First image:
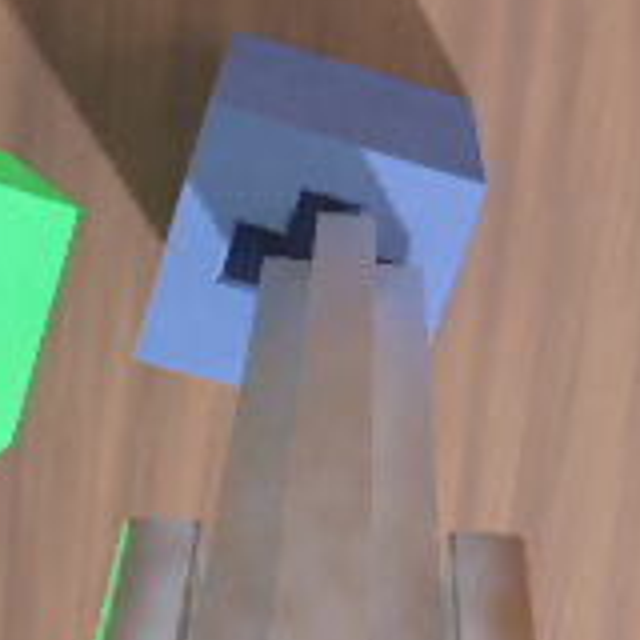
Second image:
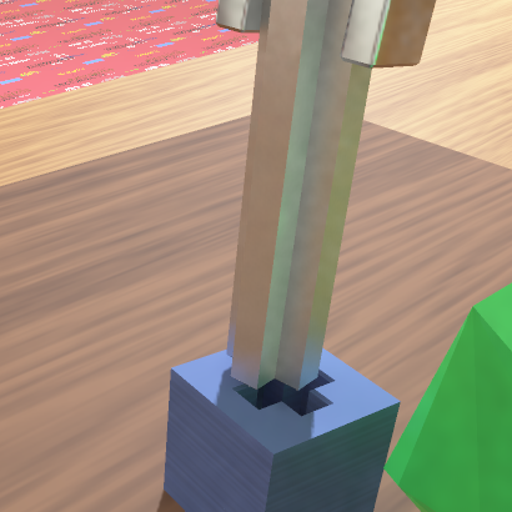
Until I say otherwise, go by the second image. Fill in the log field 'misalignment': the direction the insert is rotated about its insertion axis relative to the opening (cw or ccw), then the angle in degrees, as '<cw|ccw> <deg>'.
ccw 14

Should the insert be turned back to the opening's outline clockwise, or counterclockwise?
clockwise

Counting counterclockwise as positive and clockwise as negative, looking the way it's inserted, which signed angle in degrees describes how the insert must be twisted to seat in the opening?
-14°

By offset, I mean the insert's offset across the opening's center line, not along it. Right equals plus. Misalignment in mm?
-3.3 mm

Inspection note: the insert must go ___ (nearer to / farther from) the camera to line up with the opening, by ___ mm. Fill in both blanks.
Nearer to, 3.0 mm

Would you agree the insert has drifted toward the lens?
No

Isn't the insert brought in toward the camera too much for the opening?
No
